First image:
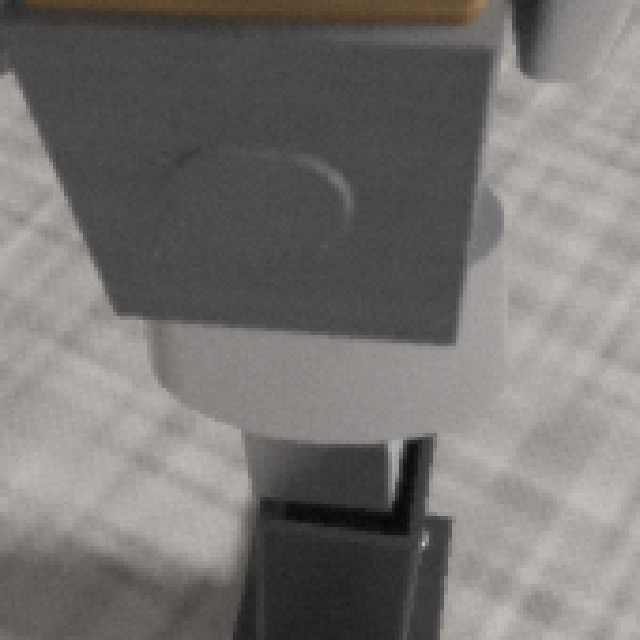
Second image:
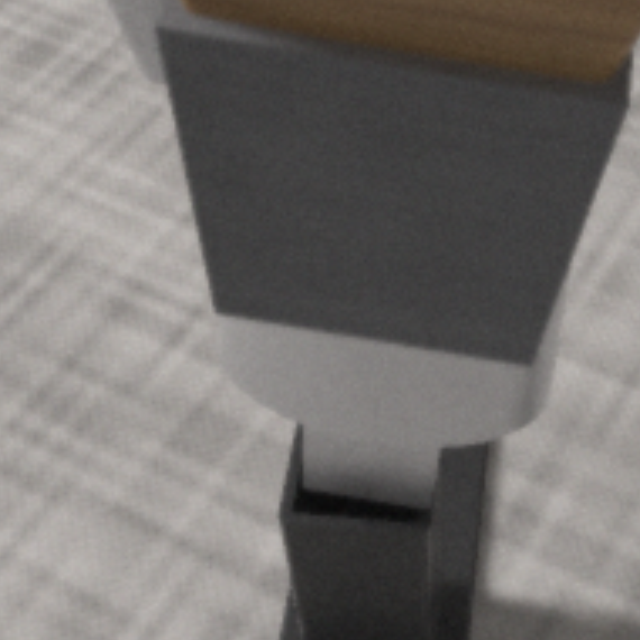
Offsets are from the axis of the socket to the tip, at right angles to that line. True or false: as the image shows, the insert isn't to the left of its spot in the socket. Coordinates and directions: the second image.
True
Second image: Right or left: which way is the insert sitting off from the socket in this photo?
right
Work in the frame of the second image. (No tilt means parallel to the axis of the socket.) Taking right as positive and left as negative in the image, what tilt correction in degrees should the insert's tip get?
5°
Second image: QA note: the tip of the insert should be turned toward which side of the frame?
Right
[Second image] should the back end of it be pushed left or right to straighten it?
left
